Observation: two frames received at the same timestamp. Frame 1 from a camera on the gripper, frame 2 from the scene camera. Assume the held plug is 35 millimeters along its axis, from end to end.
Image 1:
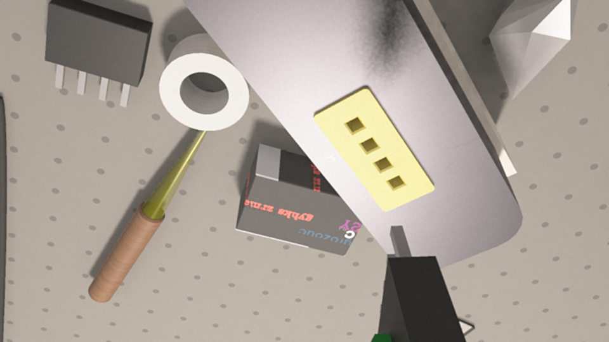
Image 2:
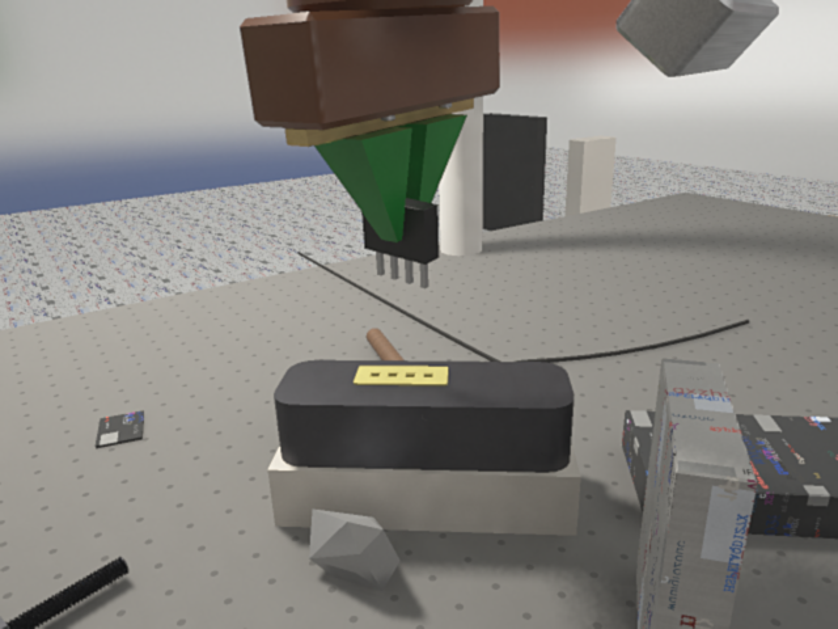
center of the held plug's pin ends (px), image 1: [390, 271]
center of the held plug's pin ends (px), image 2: [402, 280]
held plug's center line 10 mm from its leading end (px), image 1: [399, 306]
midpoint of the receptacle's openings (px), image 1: [376, 155]
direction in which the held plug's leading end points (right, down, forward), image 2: [0.03, 0.89, 0.45]

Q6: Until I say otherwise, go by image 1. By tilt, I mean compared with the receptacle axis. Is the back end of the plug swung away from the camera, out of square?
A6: No

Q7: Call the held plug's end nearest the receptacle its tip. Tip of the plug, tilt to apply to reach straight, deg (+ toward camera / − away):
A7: 2.0°
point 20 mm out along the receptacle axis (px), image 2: [400, 333]
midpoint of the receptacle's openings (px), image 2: [401, 374]

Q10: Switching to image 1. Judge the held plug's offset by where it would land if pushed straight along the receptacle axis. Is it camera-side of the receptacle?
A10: Yes.
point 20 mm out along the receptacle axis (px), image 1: [383, 202]
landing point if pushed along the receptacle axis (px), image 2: [405, 374]
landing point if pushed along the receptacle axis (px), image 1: [373, 150]

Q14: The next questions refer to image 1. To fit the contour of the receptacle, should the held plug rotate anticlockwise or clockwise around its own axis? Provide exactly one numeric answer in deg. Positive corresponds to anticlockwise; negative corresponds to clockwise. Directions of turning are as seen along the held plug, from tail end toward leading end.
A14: 33.9

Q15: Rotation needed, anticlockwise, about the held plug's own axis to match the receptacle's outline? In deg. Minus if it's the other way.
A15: 33.9
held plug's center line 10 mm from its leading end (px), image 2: [401, 258]
